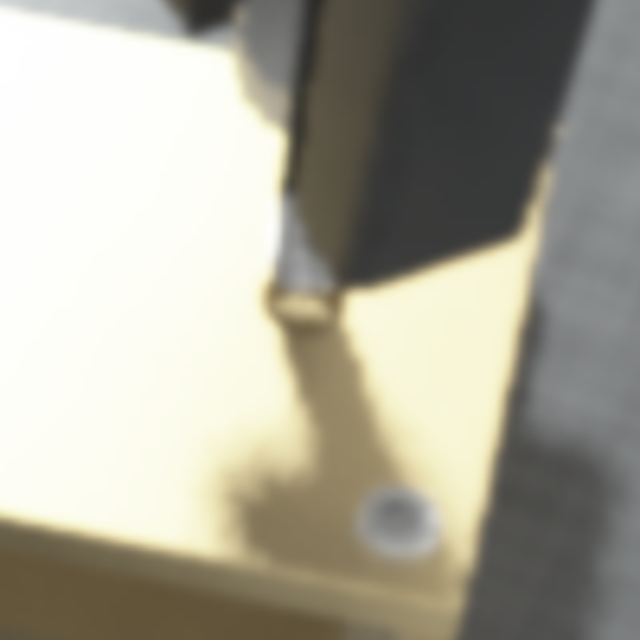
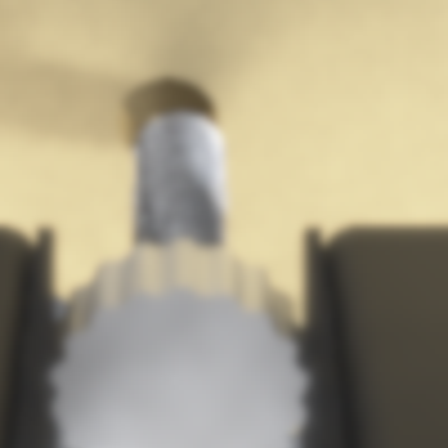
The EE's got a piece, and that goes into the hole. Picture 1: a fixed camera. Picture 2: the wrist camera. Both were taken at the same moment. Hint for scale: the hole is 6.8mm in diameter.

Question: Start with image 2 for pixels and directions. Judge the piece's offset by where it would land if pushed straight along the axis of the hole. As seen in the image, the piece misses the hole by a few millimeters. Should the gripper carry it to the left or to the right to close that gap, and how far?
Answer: To the left, 0.8 mm

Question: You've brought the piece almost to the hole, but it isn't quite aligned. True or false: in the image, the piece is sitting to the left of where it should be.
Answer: False

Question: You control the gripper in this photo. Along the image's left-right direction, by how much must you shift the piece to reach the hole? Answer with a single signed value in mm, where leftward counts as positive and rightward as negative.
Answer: +0.8 mm
